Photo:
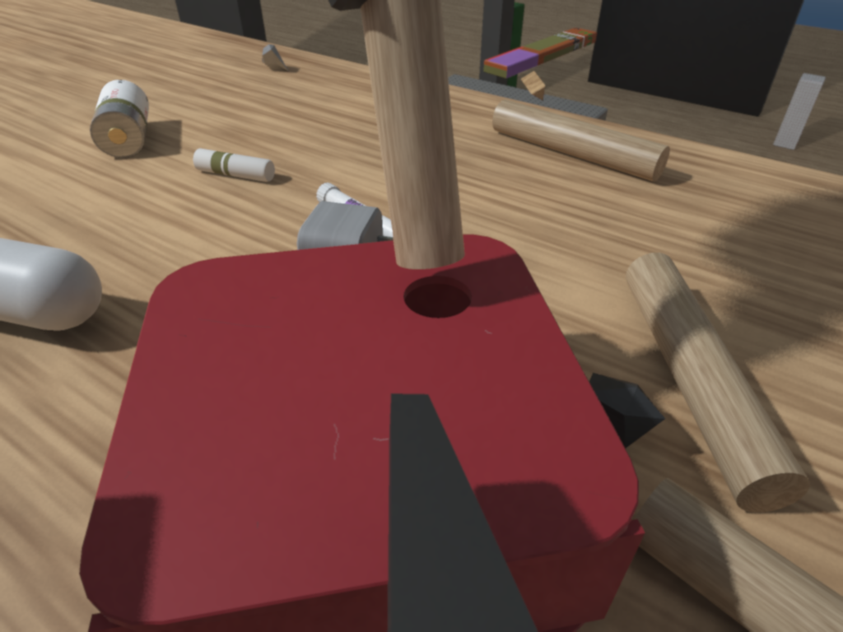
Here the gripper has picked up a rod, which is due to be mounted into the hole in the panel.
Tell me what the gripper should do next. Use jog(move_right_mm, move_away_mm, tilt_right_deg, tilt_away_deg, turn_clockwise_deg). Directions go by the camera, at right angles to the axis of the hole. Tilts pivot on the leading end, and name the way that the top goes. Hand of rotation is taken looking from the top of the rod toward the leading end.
jog(2.1, -3.7, 7, -18, 0)
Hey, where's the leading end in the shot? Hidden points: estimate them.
[430, 257]
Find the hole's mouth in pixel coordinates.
[437, 296]
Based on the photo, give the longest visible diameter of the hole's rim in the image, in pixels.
68 px
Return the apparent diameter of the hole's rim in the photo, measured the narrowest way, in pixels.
42 px
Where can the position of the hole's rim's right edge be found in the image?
[471, 296]
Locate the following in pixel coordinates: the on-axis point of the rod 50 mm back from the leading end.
[406, 52]
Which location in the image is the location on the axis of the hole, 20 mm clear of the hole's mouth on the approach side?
[439, 233]
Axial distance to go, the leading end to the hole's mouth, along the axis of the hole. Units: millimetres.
10.0 mm
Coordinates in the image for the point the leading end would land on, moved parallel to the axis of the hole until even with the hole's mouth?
[430, 287]
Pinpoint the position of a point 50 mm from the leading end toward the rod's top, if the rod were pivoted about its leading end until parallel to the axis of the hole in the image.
[432, 61]
